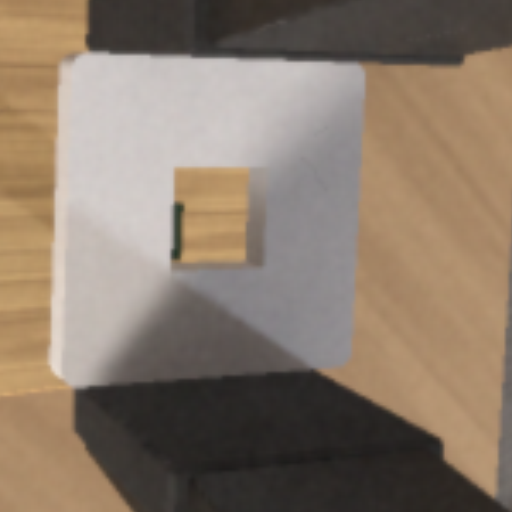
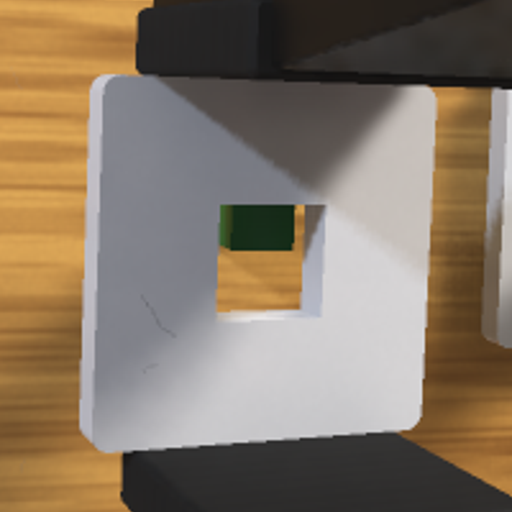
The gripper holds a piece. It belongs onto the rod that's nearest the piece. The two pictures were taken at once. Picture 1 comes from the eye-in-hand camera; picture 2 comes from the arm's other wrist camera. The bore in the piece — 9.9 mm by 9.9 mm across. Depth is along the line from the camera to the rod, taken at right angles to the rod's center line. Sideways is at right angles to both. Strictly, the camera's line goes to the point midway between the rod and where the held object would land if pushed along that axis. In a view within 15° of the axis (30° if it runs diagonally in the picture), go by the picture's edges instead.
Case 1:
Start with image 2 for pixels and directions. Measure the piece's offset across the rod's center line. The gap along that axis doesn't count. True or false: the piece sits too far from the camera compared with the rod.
False
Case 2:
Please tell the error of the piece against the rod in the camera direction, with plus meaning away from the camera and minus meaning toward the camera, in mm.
-1.1 mm
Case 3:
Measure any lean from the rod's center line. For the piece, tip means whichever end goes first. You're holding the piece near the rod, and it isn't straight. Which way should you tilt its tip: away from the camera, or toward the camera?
away
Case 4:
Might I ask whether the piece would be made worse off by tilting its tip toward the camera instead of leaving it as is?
Yes
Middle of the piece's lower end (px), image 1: (202,212)
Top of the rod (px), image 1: (157,233)
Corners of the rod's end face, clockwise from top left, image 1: (132,205), (183,203), (181,261), (130,264)
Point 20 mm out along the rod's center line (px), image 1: (271,272)
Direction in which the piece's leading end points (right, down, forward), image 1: [-0.35, -0.07, 0.93]
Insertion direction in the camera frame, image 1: [-0.47, -0.08, 0.88]
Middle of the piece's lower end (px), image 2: (252,255)
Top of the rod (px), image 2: (263,217)
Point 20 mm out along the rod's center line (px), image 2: (339,247)
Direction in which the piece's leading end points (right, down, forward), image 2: [-0.35, -0.07, 0.93]
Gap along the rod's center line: 4.8 mm
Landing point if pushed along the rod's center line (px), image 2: (237,247)
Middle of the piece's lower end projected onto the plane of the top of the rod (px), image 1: (177,205)
